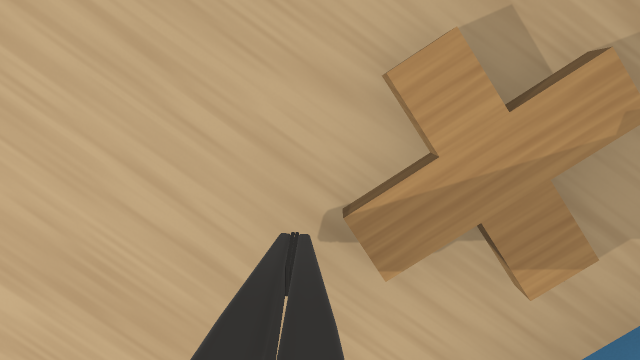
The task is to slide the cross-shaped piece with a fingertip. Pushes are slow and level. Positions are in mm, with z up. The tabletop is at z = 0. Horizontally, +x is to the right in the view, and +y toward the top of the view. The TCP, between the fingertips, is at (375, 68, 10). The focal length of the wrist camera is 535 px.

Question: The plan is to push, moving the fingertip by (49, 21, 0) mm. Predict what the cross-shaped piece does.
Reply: It slides along with almost no turn.

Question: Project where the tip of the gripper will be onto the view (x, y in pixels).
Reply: (448, 183)

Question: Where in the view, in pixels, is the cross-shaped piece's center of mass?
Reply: (487, 165)

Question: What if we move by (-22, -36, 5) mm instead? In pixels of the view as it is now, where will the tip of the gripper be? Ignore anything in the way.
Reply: (228, 356)
